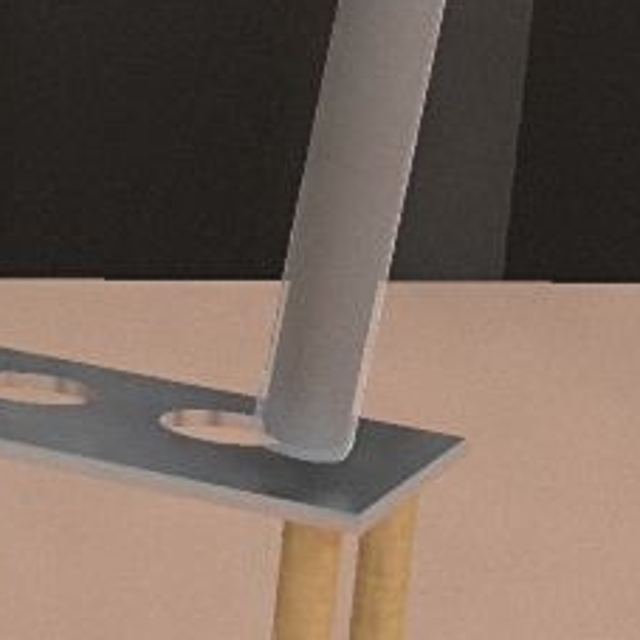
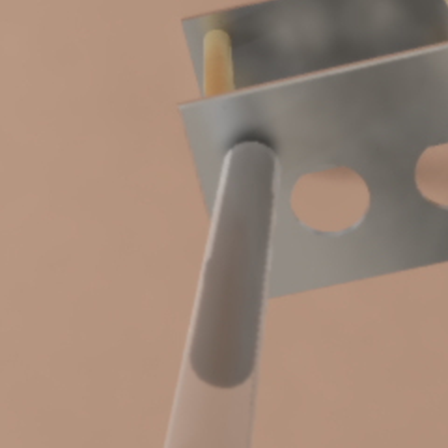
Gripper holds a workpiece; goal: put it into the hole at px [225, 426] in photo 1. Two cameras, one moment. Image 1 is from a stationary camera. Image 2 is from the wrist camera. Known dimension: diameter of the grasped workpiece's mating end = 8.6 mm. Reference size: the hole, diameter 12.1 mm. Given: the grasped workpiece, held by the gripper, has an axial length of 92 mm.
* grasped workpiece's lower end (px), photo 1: (300, 446)
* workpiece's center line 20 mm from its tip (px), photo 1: (346, 223)
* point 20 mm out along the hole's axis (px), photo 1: (247, 211)
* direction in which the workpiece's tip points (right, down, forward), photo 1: [-0.17, 0.97, 0.14]
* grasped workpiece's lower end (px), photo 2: (252, 165)
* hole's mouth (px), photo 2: (330, 200)
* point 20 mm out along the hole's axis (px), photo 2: (344, 266)
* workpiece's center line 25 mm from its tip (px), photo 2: (239, 246)
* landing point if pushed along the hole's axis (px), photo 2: (251, 159)
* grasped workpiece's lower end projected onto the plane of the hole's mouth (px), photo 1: (297, 468)

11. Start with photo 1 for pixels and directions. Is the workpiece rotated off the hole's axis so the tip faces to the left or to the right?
left

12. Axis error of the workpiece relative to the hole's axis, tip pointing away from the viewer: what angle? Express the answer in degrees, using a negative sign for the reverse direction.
3.1

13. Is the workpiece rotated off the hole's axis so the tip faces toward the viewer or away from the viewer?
away

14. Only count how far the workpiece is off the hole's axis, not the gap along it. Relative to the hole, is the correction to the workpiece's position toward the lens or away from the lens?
Away from the lens

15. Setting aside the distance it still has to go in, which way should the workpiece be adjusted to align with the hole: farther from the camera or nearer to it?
Farther

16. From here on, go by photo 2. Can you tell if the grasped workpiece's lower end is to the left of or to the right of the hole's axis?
left

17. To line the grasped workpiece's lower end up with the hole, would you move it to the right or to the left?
right

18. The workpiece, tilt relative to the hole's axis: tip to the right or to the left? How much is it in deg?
6.1° right

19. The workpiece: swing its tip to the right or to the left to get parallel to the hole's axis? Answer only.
left
